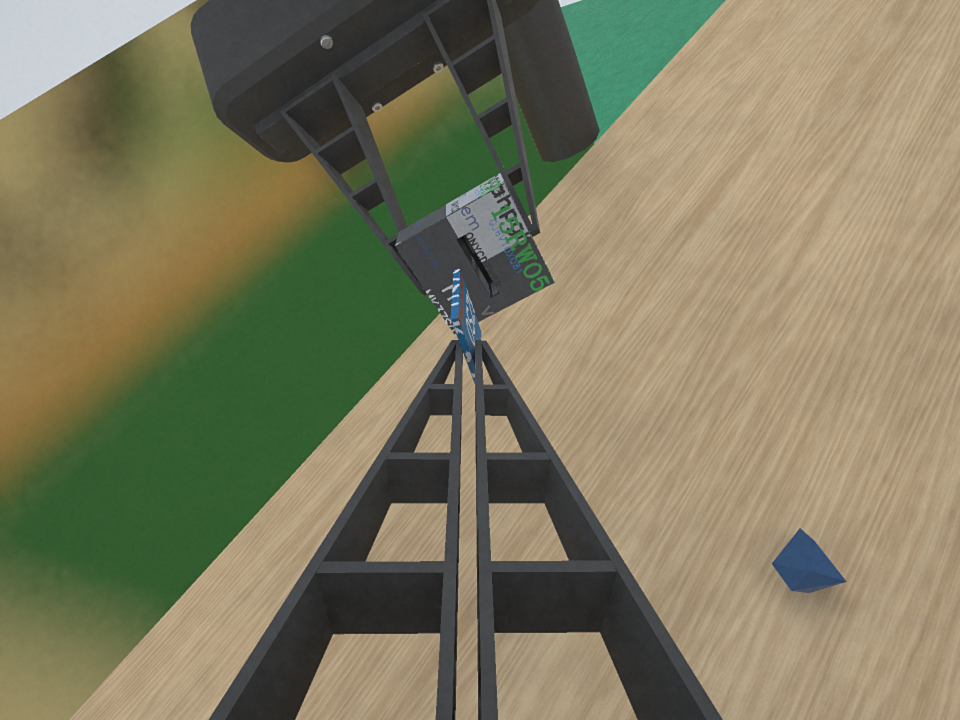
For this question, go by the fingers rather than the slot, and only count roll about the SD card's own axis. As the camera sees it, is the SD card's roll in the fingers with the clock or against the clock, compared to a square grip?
against the clock

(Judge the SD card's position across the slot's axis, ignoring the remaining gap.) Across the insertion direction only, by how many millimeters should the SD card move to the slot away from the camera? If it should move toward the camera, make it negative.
-4 mm

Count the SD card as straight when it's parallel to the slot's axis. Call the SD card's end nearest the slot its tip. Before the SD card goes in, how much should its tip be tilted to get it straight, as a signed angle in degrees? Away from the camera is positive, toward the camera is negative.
+2°

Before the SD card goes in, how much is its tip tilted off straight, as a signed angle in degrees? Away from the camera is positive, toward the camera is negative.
-2°

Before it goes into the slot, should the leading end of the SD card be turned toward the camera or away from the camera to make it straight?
away

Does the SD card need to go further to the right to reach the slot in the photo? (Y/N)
Y

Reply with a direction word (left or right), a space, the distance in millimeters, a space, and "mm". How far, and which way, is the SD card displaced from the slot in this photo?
left 5 mm

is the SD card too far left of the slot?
yes

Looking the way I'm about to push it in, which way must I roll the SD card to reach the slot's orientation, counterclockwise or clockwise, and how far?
Counterclockwise, 12°.

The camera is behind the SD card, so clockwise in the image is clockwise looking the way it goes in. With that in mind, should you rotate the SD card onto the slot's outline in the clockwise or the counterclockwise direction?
Rotate it in the counterclockwise direction.

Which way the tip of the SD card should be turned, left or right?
It should be turned to the left.

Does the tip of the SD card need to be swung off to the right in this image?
No.

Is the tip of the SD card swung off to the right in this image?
Yes.
